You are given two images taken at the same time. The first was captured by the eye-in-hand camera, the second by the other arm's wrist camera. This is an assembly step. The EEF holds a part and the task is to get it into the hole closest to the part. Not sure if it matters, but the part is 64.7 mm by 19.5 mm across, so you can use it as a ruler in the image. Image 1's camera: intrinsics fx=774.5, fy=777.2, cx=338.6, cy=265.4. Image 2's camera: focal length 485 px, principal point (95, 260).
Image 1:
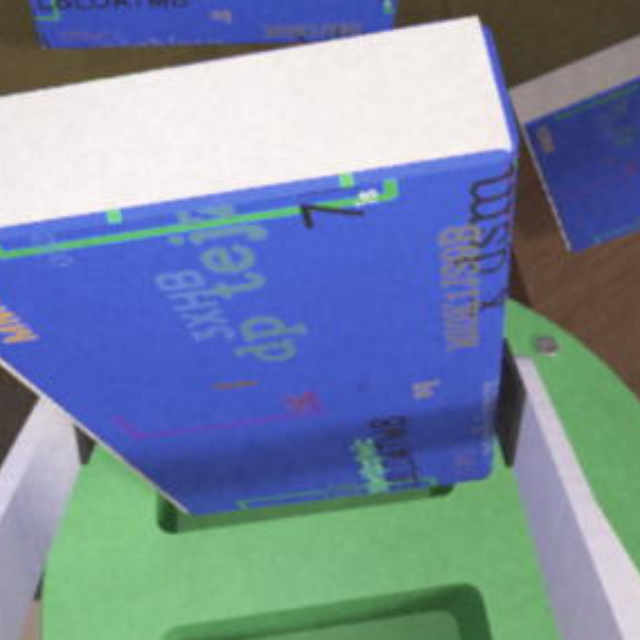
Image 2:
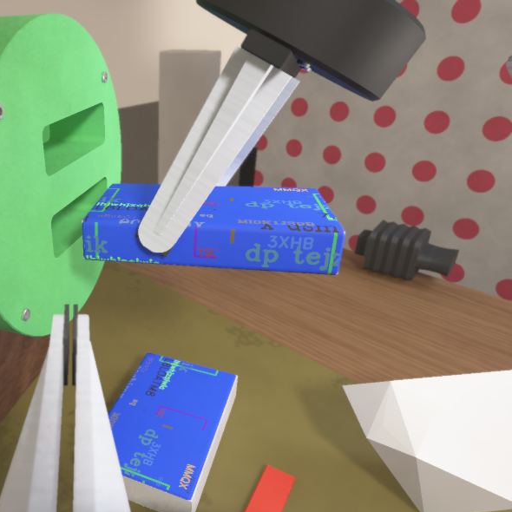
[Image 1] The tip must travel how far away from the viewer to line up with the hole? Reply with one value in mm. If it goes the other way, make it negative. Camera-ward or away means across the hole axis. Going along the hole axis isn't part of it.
+0.6
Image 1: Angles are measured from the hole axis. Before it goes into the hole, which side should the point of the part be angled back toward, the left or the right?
It should be angled back toward the left.
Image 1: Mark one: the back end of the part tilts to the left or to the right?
left
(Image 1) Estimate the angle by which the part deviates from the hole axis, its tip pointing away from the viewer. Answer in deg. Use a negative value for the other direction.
+2
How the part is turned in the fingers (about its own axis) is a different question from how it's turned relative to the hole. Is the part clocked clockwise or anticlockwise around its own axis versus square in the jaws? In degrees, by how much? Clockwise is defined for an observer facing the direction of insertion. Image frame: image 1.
anticlockwise, 5°
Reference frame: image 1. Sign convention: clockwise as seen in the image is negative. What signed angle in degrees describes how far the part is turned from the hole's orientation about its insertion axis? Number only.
-4
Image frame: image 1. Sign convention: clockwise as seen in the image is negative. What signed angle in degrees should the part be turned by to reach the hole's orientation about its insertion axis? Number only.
4
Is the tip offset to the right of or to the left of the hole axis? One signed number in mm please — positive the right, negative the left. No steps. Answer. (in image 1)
+6.3
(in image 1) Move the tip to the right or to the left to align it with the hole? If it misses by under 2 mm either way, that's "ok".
left
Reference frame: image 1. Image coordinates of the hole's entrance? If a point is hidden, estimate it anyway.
(305, 467)
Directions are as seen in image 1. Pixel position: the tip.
(334, 452)
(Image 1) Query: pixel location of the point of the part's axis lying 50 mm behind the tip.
(287, 353)
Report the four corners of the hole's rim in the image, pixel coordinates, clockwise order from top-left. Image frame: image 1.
(154, 440), (438, 404), (459, 494), (156, 536)
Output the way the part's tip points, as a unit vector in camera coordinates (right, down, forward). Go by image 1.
[0.14, 0.52, 0.84]
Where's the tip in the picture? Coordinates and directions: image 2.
(99, 217)
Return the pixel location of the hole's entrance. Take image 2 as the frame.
(83, 214)
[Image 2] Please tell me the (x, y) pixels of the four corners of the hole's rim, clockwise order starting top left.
(50, 217), (106, 175), (108, 211), (54, 260)
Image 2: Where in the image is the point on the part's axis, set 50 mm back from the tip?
(203, 222)
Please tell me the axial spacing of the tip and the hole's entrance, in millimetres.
11.6 mm
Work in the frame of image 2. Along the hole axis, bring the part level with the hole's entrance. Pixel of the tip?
(77, 215)
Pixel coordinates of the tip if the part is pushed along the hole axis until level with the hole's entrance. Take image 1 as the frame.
(332, 470)
